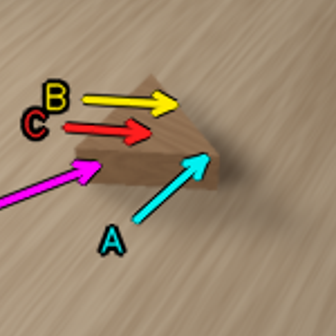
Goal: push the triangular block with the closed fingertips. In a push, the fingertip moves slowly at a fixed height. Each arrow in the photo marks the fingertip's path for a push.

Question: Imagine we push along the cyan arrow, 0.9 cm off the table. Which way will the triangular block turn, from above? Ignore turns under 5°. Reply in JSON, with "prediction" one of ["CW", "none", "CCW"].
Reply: {"prediction": "CCW"}
